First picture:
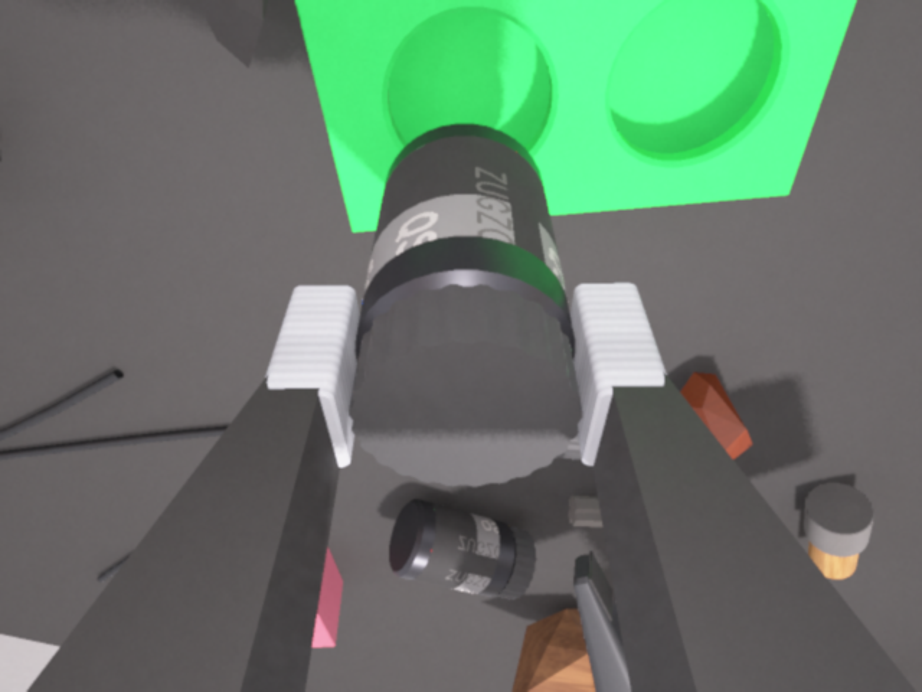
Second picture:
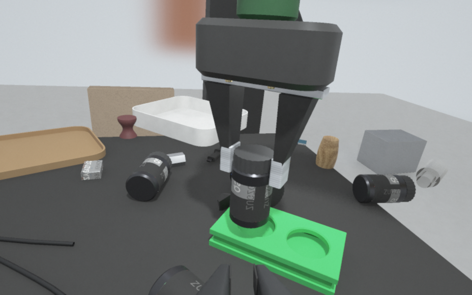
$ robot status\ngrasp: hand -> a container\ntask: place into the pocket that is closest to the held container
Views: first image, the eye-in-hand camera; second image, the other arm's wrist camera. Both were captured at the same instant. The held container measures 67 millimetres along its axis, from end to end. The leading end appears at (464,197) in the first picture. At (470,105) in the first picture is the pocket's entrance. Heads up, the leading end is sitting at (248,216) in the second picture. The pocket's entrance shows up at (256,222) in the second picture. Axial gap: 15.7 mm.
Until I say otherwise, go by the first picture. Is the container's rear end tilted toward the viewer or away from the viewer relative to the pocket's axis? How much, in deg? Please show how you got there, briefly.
If it were straight, the container would be seen about 30° from end-on
It's seen about 30° from end-on
Its rear end leans 30 - 30 = 0°
=> 0°
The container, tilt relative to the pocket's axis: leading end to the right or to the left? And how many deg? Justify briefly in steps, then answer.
Leading end at (464,197)
50 mm back along its center line: (465,345)
If it were straight, that would be at (473,344)
The difference has a component of 8.2 px to the left
At about 5.73 px/mm, that's 8.2 / 5.73 = 1.4 mm
Its rear end leans asin(1.4 / 50) = 2° that way, so its leading end points to the right
=> right, 2°
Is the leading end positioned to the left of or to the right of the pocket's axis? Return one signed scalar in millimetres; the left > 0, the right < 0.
3.2
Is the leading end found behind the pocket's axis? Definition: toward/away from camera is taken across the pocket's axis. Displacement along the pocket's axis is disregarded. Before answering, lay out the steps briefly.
The first picture: leading end at (464,197), pocket at (470,105)
The second picture: leading end at (248,216), pocket at (256,222)
Let g be the gap along the axis, d the offset away from the first picture's camera, and s the offset to the right in the first picture
s ≈ -3.2 mm
In the first picture it looks 19.7 mm out along the axis: 0.37 g + 0.93 d + 0.03 s = 19.7
In the second picture it looks 4.1 mm out along the axis: 0.79 g - 0.58 d - 0.18 s = 4.1
Solving: g = 15.5 mm, d = 15.1 mm
=> yes
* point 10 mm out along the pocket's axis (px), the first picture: (472,123)
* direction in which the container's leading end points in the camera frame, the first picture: [0.00, -0.70, 0.71]
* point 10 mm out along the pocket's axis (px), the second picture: (257,214)
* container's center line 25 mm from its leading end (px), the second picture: (250,194)
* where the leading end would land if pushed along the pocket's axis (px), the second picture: (247,230)
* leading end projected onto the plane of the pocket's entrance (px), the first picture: (462,165)
